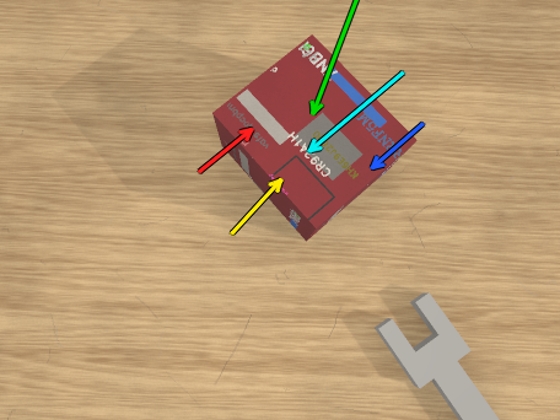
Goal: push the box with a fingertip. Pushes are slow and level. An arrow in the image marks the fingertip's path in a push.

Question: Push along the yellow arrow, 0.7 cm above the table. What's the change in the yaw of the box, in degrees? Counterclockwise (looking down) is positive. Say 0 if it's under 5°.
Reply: 0
